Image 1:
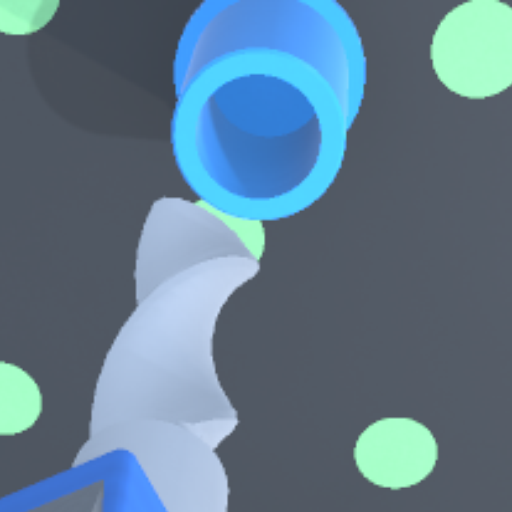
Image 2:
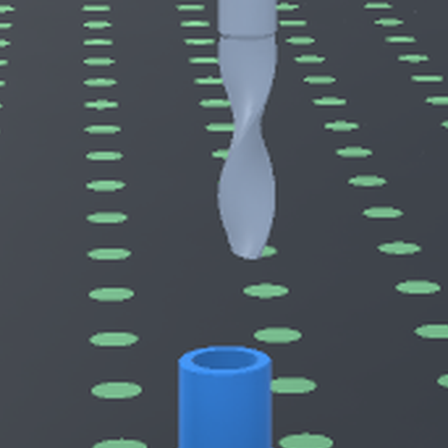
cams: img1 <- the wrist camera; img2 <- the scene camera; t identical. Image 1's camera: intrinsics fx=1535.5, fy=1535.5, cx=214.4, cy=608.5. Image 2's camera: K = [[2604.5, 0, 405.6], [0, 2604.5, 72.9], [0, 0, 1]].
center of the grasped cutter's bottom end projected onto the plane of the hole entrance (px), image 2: (246, 360)
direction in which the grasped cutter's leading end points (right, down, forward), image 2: [-0.01, 0.98, 0.18]
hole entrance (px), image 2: (225, 359)
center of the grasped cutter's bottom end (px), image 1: (203, 238)
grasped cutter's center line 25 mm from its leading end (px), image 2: (247, 136)
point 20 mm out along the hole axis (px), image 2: (225, 268)
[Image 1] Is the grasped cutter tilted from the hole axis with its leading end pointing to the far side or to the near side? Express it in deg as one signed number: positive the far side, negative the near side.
0
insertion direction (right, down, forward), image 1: [0.08, -0.59, 0.80]
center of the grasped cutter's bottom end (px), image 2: (246, 252)
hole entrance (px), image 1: (258, 138)
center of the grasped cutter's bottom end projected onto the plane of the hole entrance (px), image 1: (222, 155)
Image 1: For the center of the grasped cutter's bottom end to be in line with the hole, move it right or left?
right
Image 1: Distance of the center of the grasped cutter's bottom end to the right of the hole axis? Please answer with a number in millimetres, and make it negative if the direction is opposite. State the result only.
-3.6
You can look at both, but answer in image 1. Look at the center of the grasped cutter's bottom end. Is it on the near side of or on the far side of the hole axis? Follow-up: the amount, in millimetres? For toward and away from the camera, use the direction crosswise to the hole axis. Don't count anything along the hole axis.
2.8 mm to the far side
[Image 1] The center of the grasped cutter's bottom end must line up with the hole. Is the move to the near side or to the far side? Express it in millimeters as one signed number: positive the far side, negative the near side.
-2.8
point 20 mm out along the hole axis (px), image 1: (245, 205)
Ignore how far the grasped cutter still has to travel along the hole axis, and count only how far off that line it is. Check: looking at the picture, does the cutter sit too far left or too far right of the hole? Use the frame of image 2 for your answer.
Too far right
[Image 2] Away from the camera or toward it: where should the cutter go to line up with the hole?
Away from it
